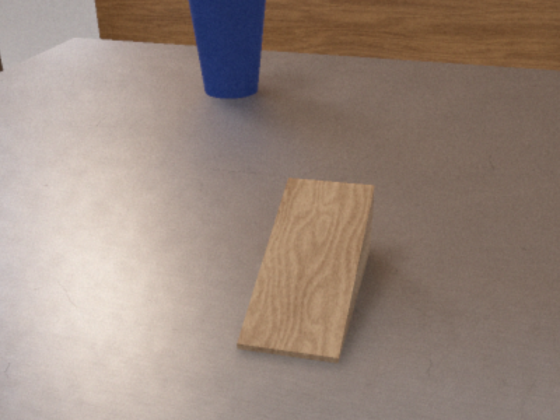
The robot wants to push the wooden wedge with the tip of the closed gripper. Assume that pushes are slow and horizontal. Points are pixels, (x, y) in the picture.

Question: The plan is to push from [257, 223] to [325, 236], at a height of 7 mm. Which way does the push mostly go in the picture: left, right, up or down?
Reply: right

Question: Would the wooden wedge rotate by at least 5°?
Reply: Yes.
